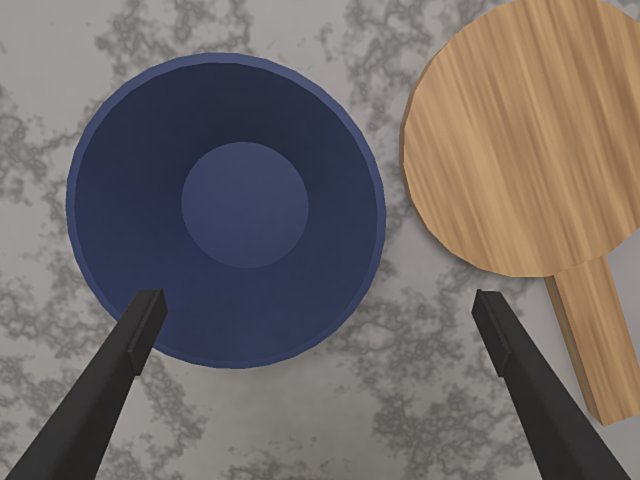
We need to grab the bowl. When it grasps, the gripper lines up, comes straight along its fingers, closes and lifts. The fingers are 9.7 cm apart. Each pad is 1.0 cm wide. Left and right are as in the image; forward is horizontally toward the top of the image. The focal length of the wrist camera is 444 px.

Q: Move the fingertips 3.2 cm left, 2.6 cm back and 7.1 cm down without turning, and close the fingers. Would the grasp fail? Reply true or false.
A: true

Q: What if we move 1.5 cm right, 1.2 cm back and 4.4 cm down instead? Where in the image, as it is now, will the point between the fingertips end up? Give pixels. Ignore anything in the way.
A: (356, 292)

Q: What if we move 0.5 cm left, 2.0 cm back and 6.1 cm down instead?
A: (308, 296)
